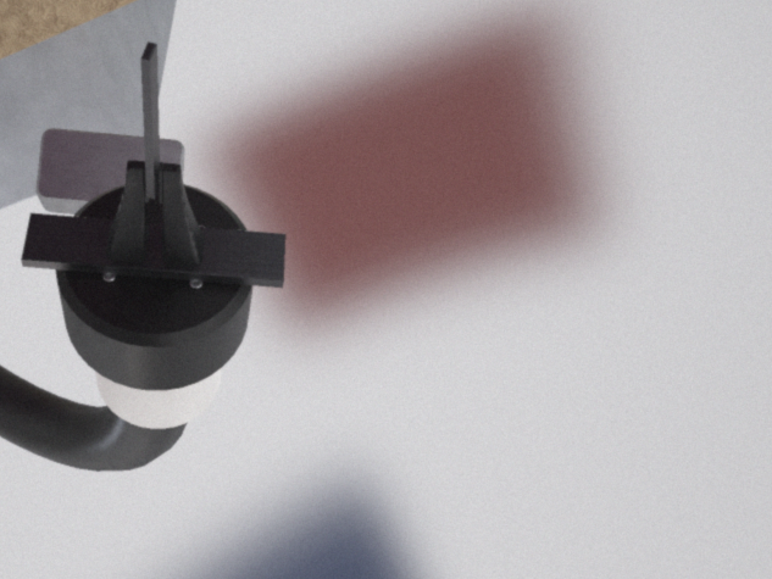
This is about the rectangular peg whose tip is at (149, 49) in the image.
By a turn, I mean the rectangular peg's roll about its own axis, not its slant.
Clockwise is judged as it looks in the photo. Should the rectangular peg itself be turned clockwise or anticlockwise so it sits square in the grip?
Anticlockwise

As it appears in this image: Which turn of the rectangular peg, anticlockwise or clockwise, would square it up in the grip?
Anticlockwise

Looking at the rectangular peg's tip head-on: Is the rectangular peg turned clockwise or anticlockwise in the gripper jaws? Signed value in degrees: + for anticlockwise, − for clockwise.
-11

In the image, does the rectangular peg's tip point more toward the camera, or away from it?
Toward
